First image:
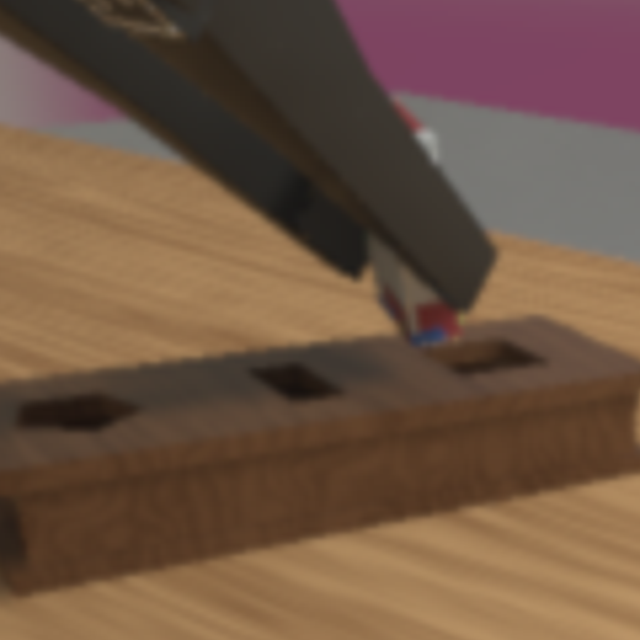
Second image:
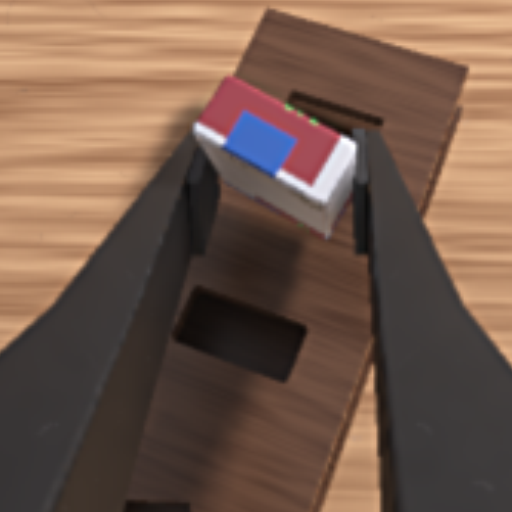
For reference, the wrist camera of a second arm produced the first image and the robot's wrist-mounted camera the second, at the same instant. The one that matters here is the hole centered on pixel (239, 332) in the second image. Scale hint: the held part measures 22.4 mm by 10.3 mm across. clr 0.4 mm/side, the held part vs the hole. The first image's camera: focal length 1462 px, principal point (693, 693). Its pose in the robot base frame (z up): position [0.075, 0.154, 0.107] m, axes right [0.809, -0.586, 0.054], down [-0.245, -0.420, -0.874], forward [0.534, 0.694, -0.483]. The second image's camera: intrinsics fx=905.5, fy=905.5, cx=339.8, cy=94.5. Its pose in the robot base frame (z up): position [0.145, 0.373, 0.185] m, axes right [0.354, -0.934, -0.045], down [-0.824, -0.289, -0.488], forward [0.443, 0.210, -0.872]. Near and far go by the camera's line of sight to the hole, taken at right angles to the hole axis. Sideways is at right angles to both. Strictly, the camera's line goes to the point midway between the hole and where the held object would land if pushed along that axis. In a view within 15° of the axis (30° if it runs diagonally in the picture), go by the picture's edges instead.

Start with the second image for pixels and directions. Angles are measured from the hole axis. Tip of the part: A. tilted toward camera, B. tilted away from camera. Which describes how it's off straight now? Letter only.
B

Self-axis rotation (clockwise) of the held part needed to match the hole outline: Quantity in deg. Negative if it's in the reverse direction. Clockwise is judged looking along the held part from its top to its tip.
-9.2

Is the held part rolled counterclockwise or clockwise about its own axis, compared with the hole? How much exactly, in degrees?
9.2 deg clockwise

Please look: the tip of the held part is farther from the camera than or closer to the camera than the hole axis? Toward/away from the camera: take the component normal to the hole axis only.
Farther

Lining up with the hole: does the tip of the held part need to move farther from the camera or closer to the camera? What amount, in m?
0.0196 m closer

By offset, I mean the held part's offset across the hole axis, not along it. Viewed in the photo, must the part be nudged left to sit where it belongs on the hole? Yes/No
Yes

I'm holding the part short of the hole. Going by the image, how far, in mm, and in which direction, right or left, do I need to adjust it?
17.2 mm, left

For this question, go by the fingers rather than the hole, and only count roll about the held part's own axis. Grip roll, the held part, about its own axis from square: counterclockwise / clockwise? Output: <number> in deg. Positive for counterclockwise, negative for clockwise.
-29.7
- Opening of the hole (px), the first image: (295, 382)
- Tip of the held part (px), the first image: (419, 319)
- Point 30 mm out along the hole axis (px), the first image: (282, 217)
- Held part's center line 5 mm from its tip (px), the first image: (415, 295)
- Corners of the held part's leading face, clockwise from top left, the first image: (380, 303), (424, 293), (460, 336), (414, 348)
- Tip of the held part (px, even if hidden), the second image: (288, 187)
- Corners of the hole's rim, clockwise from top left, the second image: (194, 283), (310, 326), (286, 385), (168, 339)
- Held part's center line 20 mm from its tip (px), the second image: (281, 164)
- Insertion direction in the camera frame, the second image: [0.05, 0.49, 0.87]
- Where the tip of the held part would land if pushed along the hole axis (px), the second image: (292, 205)
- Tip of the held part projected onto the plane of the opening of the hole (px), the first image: (421, 364)
